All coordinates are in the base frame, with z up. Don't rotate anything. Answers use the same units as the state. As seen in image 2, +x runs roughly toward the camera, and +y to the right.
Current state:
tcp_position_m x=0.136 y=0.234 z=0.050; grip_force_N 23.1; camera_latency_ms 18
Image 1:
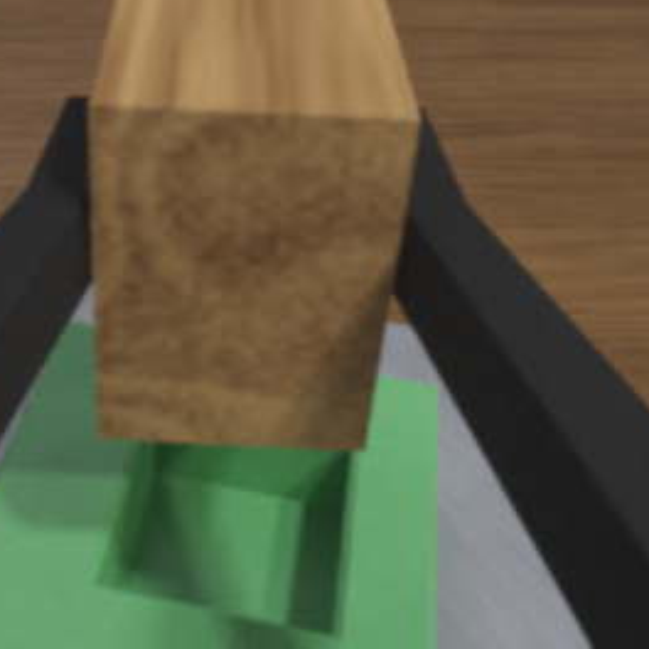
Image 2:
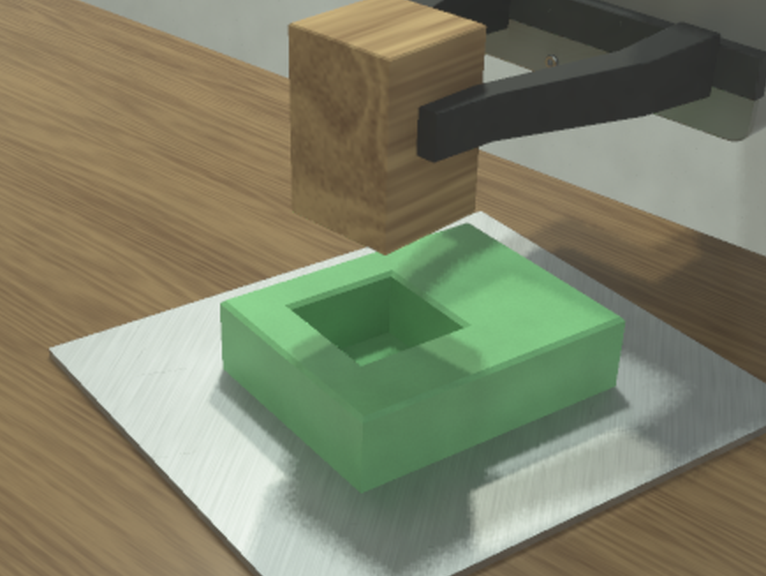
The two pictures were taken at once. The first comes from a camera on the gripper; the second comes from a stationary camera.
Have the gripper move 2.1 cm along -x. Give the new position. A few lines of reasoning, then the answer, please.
Now at x=0.136 y=0.234 z=0.050
Move by x=-0.021 y=0.000 z=0.000
x: 0.136 - 0.021 = 0.115
y: 0.234 + 0.000 = 0.234
z: 0.050 + 0.000 = 0.050
So: x=0.115 y=0.234 z=0.050
